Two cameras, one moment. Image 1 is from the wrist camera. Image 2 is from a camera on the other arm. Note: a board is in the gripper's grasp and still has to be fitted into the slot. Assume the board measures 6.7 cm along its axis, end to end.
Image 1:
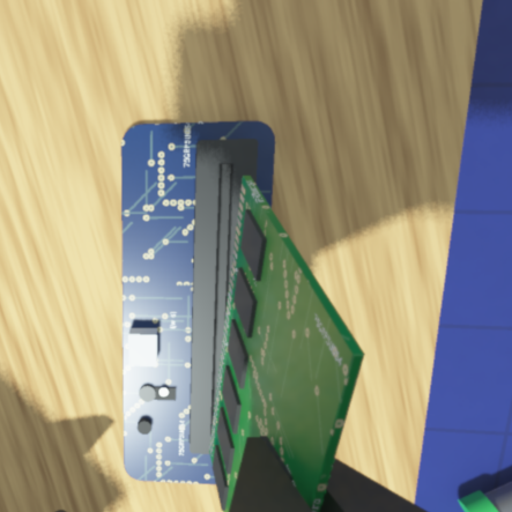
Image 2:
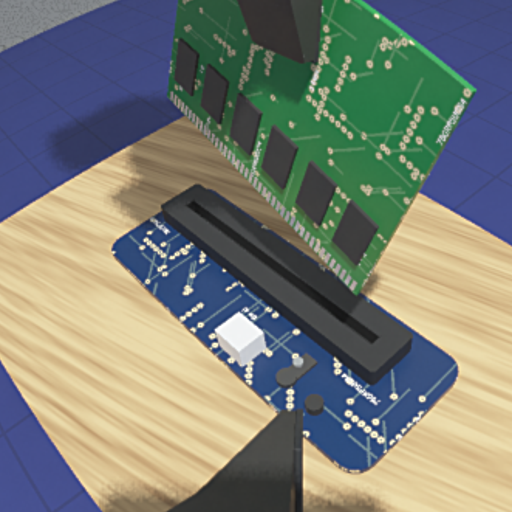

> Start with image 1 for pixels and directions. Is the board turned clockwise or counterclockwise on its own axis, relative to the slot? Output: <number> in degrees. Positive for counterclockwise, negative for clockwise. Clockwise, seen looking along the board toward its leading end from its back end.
-1.3
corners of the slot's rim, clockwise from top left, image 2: (186, 204), (193, 200), (378, 335), (370, 342)
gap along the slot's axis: 31.6 mm
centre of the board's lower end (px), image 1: (226, 333)
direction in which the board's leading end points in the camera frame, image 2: [-0.24, 0.54, 0.81]
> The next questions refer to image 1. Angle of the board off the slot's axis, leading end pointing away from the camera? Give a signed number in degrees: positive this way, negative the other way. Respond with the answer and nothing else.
-18.9
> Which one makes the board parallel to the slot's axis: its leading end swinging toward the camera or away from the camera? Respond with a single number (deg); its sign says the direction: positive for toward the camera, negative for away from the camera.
-18.9
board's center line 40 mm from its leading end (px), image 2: (283, 69)
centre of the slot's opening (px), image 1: (221, 308)
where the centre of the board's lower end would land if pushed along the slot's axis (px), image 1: (217, 304)
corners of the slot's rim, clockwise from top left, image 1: (220, 165), (232, 165), (222, 434), (211, 434)
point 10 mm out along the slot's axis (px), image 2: (266, 238)
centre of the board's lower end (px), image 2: (253, 183)
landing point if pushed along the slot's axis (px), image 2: (264, 262)
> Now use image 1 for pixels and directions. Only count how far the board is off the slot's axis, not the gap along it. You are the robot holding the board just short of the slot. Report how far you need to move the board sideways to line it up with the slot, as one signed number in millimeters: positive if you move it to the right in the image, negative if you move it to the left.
+0.8 mm
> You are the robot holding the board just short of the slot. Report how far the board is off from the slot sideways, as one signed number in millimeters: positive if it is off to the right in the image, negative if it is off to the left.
-0.8 mm
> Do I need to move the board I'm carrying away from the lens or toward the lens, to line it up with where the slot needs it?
I need to move it away from the lens.
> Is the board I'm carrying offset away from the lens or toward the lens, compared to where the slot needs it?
It's offset toward the lens.
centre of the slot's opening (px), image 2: (270, 261)
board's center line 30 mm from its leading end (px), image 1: (251, 410)
